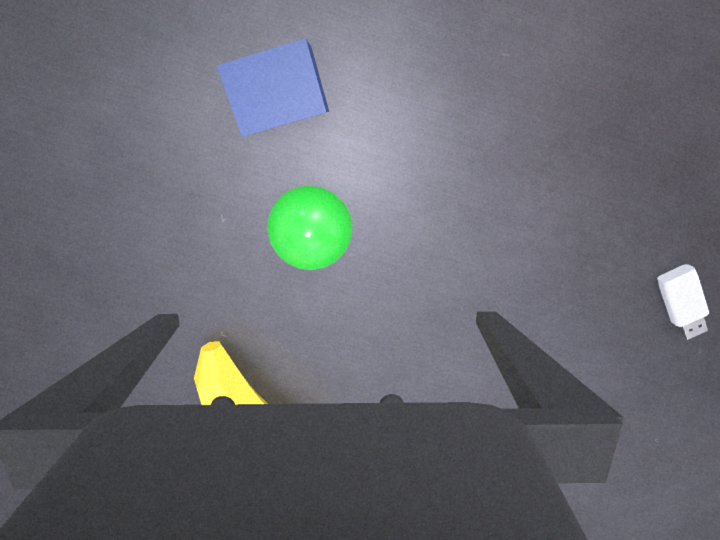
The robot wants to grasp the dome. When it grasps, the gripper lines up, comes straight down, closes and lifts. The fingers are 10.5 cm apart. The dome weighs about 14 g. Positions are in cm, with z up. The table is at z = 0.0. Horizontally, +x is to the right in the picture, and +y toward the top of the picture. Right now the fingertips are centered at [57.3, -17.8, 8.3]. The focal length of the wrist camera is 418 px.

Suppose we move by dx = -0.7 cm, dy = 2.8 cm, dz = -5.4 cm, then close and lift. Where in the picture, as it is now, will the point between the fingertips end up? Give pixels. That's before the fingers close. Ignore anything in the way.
[318, 206]

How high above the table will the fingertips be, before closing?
2.9 cm

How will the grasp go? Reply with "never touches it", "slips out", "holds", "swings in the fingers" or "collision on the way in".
never touches it

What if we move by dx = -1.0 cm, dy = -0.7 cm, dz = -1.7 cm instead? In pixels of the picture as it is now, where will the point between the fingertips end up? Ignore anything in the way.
[306, 313]

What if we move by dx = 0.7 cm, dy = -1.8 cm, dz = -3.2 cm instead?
[349, 320]

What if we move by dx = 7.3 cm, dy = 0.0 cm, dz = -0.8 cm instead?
[524, 307]

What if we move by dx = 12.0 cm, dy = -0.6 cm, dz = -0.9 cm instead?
[643, 318]
